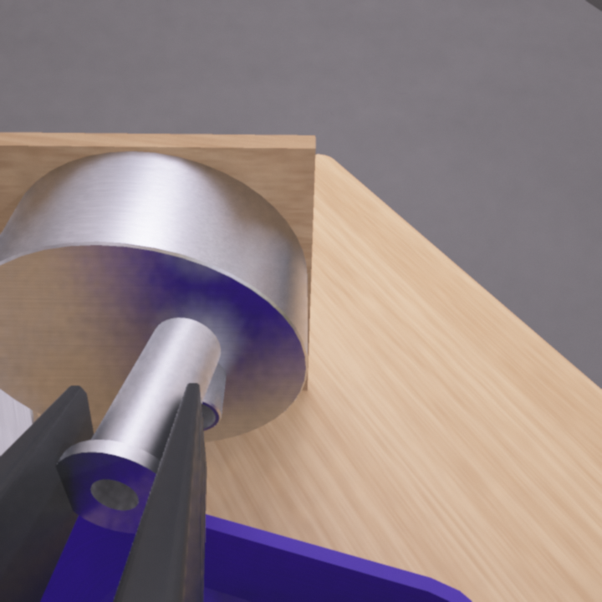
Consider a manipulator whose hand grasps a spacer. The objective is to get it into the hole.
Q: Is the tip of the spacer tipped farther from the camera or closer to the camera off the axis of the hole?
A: farther
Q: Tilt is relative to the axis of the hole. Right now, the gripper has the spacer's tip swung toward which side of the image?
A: Right
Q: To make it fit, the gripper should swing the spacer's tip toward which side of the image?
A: Left
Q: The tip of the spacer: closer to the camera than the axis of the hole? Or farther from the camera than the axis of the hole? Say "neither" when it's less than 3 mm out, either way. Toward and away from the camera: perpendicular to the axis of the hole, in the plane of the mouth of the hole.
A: closer
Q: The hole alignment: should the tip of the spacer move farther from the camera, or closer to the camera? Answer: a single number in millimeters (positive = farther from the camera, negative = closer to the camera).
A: +29.1
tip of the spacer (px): x=186, y=346
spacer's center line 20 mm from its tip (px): x=147, y=427
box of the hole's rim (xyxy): [152, 399, 215, 430]
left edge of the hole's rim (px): x=152, y=411
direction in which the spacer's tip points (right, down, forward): [0.12, -0.56, 0.82]
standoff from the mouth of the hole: 1.9 mm
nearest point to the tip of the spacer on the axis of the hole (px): x=182, y=422
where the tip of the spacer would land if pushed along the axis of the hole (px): x=188, y=338
